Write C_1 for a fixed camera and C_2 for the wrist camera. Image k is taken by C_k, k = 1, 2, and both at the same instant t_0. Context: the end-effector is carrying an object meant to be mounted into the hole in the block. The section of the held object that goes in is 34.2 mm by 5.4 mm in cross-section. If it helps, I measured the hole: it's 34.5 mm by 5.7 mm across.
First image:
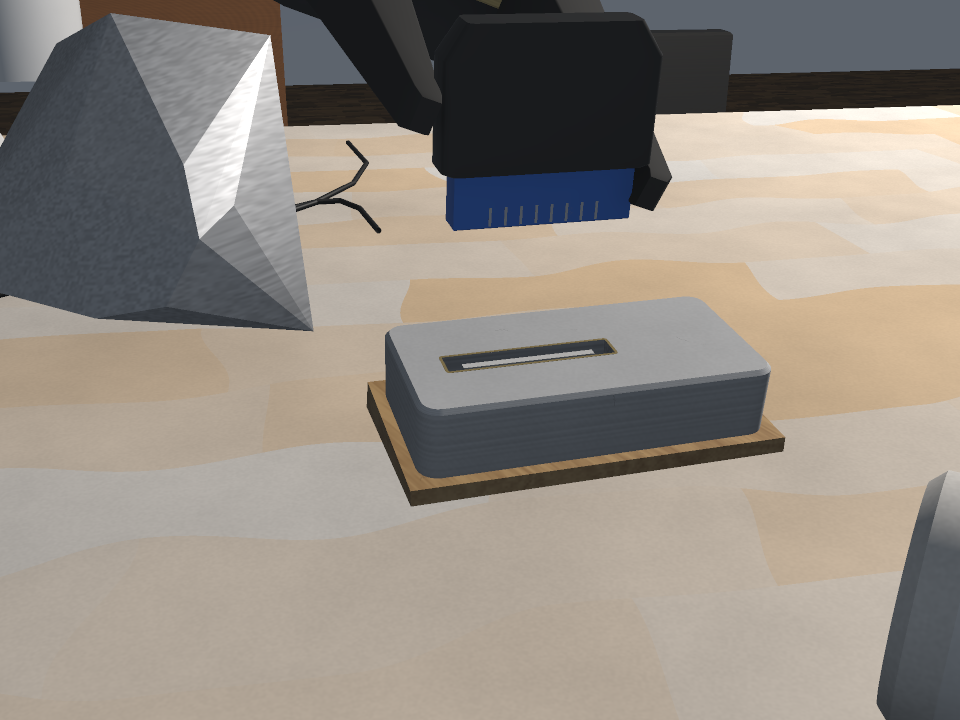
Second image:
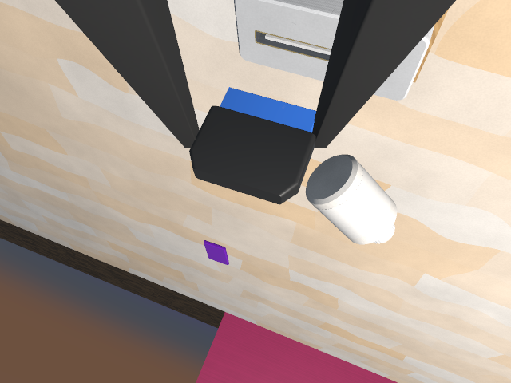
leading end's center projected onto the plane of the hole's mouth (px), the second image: (297, 46)
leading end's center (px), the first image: (538, 219)
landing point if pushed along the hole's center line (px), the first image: (529, 355)
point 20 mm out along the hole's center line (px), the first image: (535, 262)
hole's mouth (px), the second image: (297, 47)
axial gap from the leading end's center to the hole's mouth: 29 mm
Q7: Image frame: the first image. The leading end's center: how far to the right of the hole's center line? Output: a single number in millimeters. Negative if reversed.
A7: 0
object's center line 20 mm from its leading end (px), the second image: (253, 147)
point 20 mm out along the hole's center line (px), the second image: (280, 85)
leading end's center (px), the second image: (272, 103)
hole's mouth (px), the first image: (529, 355)
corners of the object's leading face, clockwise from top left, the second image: (229, 86), (318, 110), (316, 119), (230, 95)
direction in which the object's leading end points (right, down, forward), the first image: [-0.04, 0.87, 0.48]
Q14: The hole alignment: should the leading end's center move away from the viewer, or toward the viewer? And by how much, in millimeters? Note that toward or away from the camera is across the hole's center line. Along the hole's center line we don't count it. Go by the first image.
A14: 0 mm
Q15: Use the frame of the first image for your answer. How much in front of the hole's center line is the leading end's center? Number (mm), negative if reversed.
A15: 0
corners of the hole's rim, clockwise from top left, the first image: (441, 357), (604, 339), (615, 352), (448, 371)
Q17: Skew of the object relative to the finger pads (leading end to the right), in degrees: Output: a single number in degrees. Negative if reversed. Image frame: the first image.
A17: 20
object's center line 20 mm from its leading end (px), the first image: (545, 113)
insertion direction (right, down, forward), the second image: [0.35, -0.85, 0.39]
